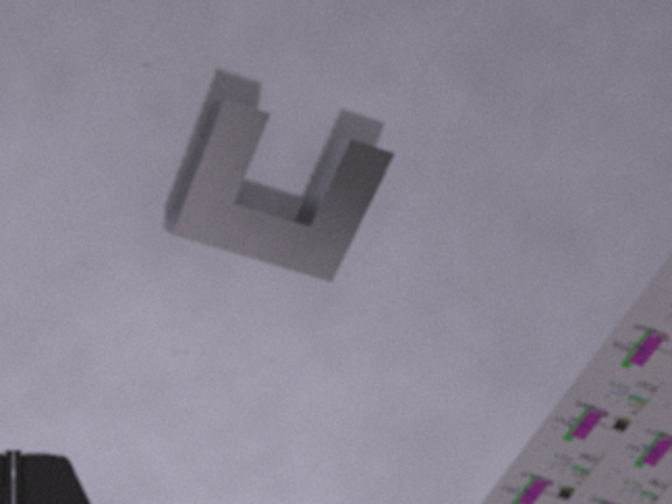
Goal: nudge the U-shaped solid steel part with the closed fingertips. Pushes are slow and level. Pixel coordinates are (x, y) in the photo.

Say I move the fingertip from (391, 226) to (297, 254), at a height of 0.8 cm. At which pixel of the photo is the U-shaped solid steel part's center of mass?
(269, 203)

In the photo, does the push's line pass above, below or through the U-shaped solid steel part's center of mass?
Below it

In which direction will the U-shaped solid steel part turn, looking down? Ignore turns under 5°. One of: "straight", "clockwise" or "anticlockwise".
clockwise
